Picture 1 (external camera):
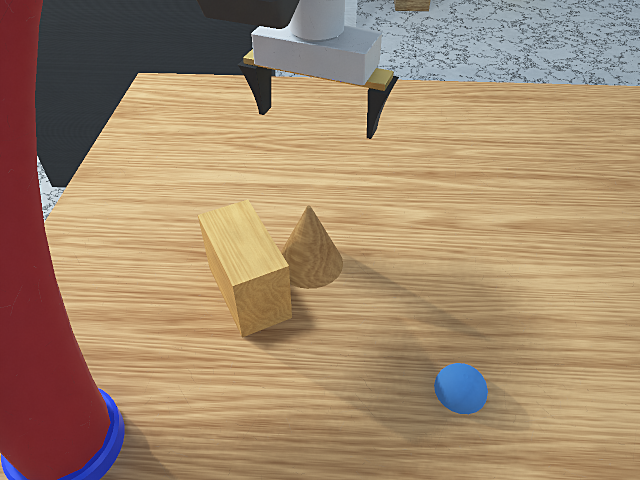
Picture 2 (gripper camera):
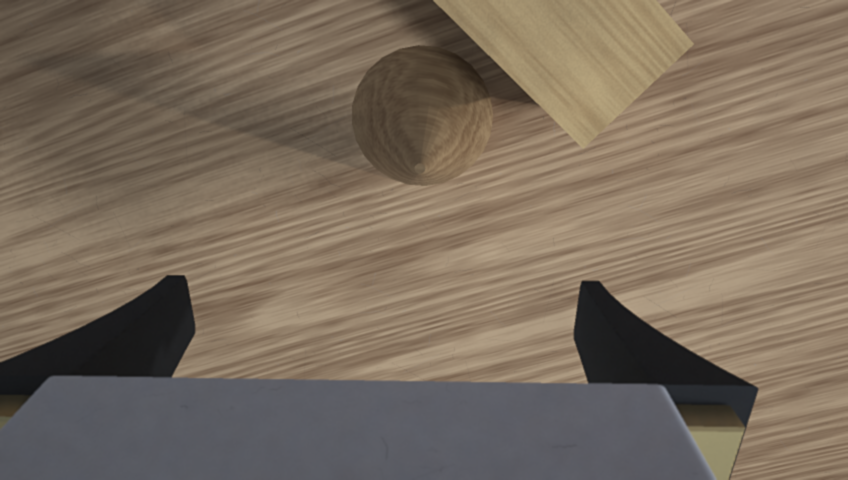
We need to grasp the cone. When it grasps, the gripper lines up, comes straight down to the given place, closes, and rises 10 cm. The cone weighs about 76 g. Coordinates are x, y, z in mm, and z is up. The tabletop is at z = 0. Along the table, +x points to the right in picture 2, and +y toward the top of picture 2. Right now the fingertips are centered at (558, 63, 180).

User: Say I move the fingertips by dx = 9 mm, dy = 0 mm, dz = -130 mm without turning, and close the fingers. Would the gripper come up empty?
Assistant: No.

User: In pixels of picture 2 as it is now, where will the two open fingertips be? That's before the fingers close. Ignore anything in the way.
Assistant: (318, 153) and (529, 156)
